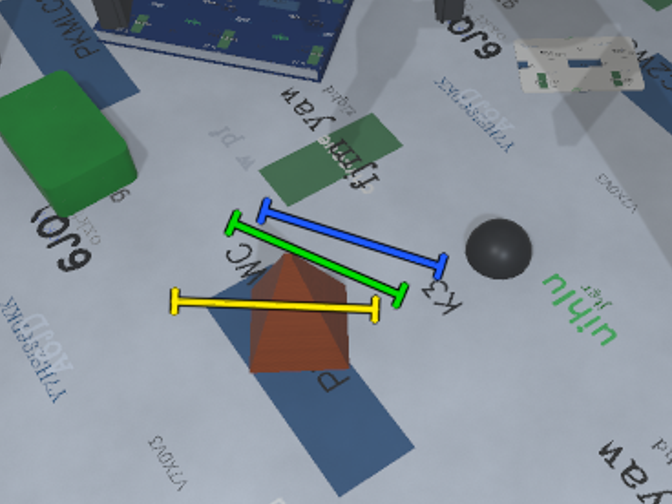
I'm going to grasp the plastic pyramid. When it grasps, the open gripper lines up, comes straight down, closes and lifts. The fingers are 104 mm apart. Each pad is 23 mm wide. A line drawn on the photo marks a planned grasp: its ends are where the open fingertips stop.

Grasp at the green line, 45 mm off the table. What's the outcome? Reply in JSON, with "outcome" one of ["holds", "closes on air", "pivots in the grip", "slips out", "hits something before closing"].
{"outcome": "slips out"}
